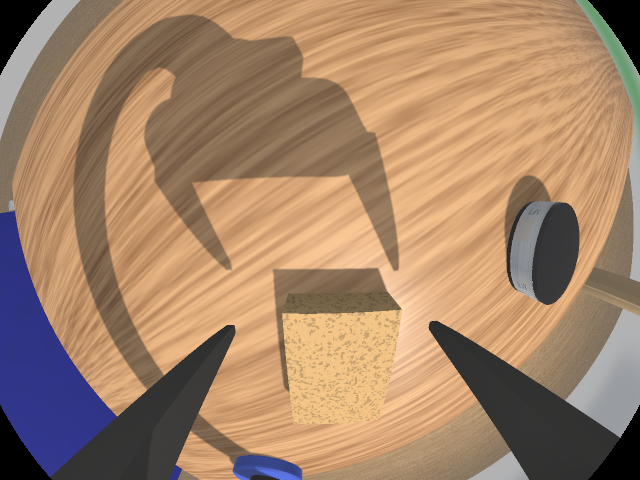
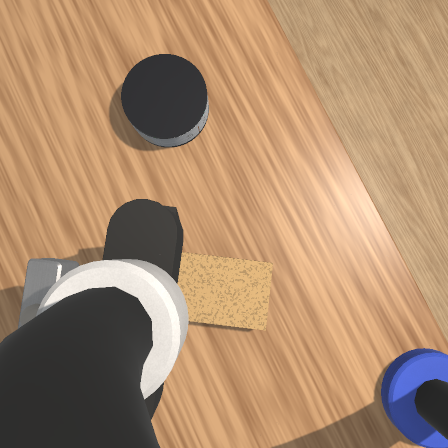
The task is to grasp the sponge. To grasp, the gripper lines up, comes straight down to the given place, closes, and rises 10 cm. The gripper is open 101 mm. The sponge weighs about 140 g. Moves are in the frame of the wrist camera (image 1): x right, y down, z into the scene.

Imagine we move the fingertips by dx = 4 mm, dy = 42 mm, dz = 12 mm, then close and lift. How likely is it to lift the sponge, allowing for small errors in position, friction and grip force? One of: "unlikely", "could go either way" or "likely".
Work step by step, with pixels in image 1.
Open fingertips: [255, 382] and [417, 375]
Their height above the table: 32 mm
Way in: clear.
Between the pads: nothing. They close 4 mm short of it.
Answer: unlikely

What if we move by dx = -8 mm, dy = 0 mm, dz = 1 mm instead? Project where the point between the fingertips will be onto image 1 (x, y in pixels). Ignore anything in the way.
[319, 331]

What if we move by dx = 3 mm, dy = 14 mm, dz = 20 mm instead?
[337, 340]

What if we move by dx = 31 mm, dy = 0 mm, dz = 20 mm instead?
[385, 316]
